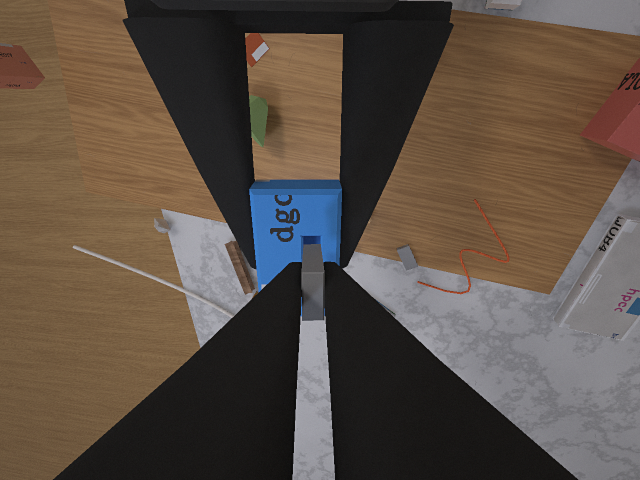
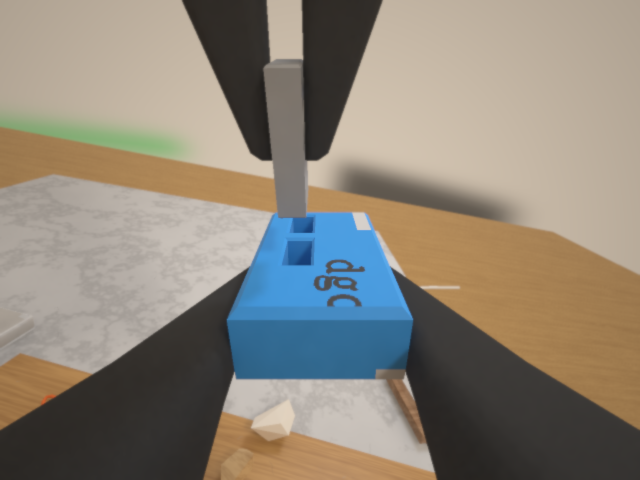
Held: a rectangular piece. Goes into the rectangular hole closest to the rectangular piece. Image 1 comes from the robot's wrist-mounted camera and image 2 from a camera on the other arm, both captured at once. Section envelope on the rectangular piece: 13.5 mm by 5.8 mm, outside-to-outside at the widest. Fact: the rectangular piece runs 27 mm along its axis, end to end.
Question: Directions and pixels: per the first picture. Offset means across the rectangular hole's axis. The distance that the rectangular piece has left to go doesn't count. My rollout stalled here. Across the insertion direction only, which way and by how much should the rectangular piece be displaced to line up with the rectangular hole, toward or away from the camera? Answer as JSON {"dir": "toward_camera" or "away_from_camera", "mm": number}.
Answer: {"dir": "away_from_camera", "mm": 3.2}
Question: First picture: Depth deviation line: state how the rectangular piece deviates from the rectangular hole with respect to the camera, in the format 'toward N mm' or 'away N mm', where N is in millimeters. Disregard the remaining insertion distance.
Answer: toward 3.2 mm
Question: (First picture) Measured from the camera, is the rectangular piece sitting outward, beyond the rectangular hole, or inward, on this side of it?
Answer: Inward
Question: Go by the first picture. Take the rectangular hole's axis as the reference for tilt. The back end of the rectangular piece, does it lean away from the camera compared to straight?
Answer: No
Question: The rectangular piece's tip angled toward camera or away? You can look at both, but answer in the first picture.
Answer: away
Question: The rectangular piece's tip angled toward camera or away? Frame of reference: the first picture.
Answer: away
